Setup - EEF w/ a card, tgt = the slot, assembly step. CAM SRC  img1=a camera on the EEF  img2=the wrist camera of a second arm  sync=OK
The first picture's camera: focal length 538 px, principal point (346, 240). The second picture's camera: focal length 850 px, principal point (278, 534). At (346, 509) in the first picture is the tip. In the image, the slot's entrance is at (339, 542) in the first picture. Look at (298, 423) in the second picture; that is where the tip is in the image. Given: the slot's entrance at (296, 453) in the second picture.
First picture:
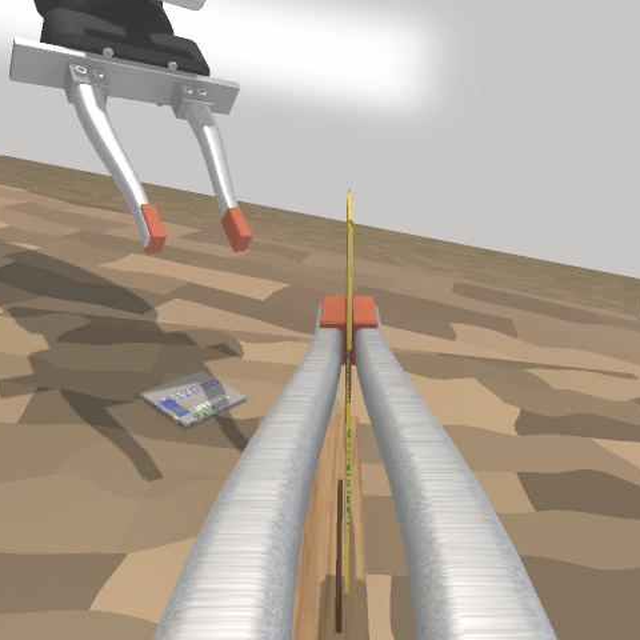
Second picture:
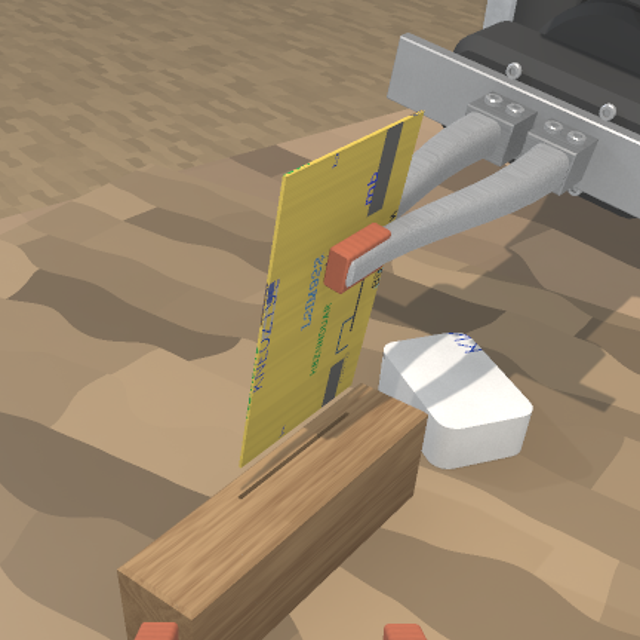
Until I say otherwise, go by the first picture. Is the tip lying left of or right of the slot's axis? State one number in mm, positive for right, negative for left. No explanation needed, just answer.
0.2
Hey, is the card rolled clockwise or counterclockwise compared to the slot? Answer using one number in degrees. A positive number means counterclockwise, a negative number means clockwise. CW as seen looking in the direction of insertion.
0
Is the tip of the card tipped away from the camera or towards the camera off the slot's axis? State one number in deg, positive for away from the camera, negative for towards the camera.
1
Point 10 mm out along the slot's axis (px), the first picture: (344, 512)
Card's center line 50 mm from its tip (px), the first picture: (347, 341)
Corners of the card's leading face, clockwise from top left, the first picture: (344, 453), (347, 453), (348, 588), (344, 588)
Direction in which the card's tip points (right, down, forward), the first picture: [-0.01, 0.97, 0.23]
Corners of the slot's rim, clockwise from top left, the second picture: (238, 495), (344, 412), (348, 414), (243, 498)
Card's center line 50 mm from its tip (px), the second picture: (329, 279)
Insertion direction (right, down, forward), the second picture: [-0.03, 0.71, 0.70]
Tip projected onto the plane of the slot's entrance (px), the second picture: (296, 452)
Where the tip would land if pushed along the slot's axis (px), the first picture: (340, 543)
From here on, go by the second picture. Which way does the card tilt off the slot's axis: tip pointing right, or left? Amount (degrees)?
Left, 7°
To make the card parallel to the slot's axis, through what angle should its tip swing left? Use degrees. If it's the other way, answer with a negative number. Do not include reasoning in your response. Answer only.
-7
